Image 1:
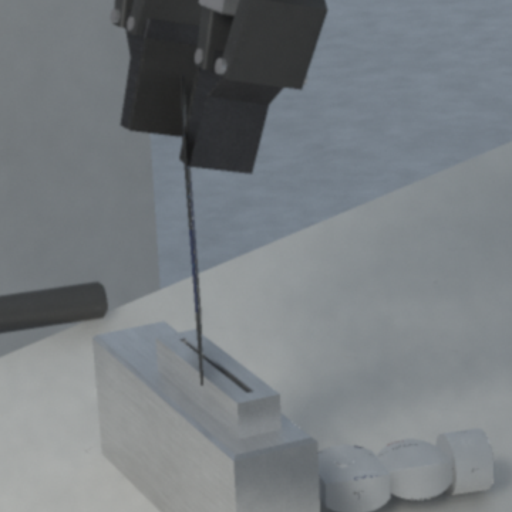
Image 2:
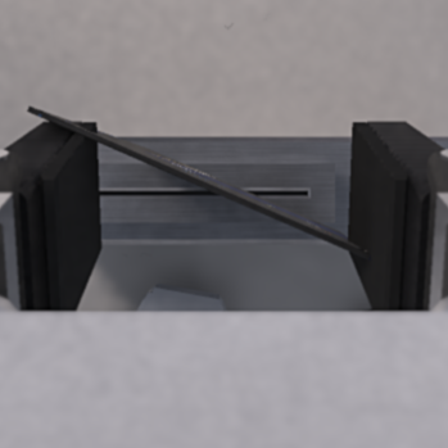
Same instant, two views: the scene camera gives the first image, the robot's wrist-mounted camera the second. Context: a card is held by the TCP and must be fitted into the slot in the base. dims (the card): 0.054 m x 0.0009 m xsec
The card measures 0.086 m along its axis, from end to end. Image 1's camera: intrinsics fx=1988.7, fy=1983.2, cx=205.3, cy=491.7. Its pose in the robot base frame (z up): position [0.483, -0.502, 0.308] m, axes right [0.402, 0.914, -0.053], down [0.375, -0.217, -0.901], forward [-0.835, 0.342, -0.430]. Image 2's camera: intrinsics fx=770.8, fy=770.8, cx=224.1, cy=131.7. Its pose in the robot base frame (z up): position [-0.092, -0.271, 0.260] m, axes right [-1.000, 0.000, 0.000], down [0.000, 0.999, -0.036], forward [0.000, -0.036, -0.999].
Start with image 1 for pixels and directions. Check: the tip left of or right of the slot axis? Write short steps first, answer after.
Tip at (201, 347), slot at (215, 364)
Gap along the axis ≈ 3.0 mm
Pushed straight in, it lands at (201, 356)
Its miss has a component of 13.4 px left
Scale that way ≈ 2.98 px/mm
Offset = 13.4 / 2.98 = 4.5 mm
So: Left
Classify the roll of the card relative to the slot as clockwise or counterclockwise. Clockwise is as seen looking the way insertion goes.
Clockwise
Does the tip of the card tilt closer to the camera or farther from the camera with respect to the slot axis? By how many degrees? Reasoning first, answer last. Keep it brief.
Tip at (201, 347)
50 mm back along its center line: (190, 210)
If it were straight, that would be at (192, 205)
The difference has a component of 5.0 px closer to the camera
At about 0.92 px/mm, that's 5.0 / 0.92 = 5.4 mm
Its back end leans asin(5.4 / 50) = 6° that way, so its tip points farther from the camera
So: Farther, 6°
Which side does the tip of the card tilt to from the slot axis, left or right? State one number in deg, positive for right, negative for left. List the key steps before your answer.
Tip at (201, 347)
50 mm back along its center line: (190, 210)
If it were straight, that would be at (192, 205)
The difference has a component of 2.2 px left
At about 3.08 px/mm, that's 2.2 / 3.08 = 0.7 mm
Its back end leans asin(0.7 / 50) = 1° that way, so its tip points right
So: 1
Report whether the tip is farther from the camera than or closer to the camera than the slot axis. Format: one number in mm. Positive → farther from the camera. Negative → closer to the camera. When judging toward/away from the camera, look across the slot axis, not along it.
8.3
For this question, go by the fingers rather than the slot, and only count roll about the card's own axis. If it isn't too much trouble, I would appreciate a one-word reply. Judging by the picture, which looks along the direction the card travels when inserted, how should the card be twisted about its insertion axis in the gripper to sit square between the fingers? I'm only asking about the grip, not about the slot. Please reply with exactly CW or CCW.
CCW
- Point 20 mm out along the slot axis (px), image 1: (212, 308)
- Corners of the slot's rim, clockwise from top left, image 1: (182, 340), (186, 339), (250, 390), (246, 391)
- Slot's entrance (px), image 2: (202, 193)
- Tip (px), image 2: (239, 190)
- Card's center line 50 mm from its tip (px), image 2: (219, 186)
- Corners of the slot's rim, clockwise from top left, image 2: (100, 190), (305, 190), (305, 196), (100, 196)
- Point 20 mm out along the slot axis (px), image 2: (200, 197)
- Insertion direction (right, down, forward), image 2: [0.00, 0.04, 1.00]
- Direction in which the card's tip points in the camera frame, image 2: [0.09, 0.09, 0.99]
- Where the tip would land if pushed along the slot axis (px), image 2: (239, 189)
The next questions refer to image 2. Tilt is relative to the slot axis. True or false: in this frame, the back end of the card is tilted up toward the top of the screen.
True
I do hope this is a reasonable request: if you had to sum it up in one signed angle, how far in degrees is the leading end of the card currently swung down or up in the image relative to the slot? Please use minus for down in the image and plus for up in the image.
-3°
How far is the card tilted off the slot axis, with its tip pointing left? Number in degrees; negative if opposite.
-5
